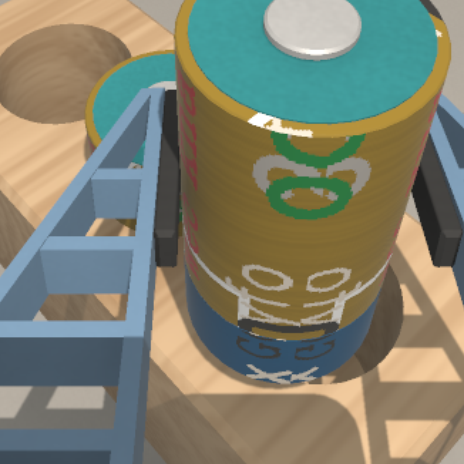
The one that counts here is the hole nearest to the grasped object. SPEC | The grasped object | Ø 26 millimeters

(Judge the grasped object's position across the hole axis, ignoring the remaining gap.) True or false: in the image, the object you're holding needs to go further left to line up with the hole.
False
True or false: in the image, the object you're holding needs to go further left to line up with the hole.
False
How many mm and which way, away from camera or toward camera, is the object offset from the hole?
3.8 mm toward the camera.
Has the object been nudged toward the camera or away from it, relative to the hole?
Toward it
